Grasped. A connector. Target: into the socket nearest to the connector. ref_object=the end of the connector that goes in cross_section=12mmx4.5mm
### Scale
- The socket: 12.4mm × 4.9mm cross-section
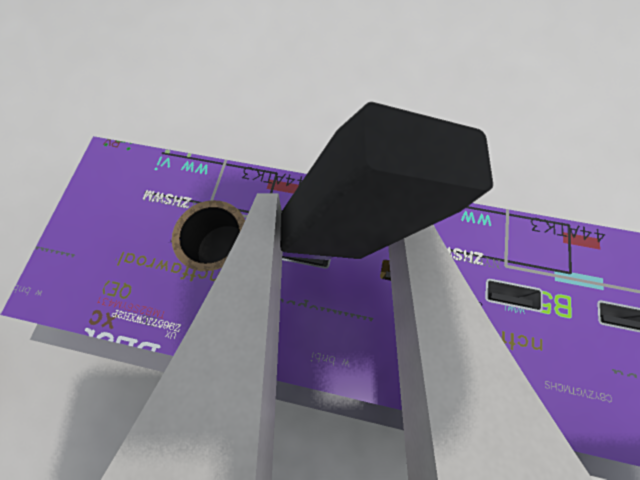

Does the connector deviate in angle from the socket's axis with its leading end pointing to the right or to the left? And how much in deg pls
19° left
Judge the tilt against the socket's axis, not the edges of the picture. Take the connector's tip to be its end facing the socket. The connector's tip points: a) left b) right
a
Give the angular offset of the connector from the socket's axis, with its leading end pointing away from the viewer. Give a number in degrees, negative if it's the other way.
8
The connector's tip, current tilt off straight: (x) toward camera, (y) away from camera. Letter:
y
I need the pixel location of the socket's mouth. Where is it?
[305, 253]
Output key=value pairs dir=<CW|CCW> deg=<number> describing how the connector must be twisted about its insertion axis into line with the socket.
dir=CW deg=12
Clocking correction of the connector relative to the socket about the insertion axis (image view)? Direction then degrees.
CW 12 deg
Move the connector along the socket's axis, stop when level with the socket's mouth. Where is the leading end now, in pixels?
[306, 256]
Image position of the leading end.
[305, 249]
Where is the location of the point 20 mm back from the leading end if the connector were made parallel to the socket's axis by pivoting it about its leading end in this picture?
[298, 214]
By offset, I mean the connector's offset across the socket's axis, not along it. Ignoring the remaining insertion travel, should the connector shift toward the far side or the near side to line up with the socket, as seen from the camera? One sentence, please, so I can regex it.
It should shift toward the far side.
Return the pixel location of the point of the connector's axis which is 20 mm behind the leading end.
[337, 223]
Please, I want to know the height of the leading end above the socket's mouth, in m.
0.006
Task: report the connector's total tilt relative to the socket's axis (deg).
21
